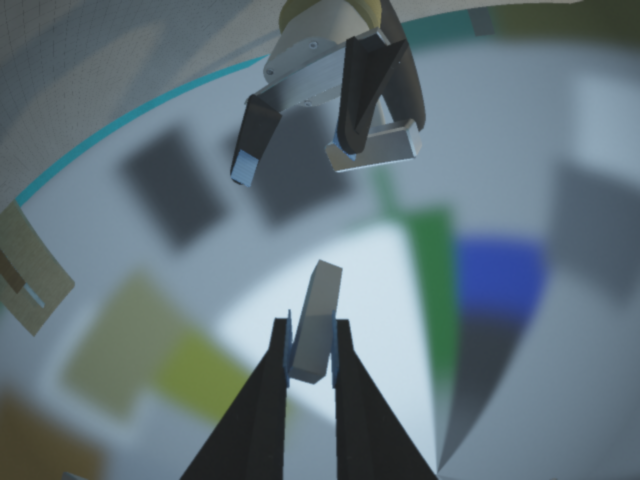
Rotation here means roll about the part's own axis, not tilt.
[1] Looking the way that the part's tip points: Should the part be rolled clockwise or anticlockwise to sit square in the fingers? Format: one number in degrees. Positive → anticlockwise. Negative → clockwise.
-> +18

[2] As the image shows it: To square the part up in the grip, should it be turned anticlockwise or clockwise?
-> Anticlockwise
